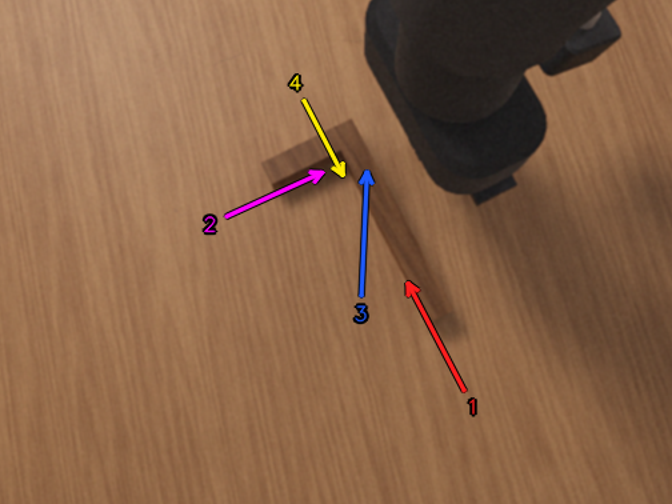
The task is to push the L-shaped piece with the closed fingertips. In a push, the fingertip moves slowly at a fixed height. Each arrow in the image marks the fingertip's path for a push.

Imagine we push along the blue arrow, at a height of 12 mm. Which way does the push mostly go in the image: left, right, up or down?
up

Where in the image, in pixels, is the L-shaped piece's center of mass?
(365, 203)

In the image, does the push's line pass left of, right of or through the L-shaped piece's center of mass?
Through it

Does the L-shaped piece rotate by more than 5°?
No
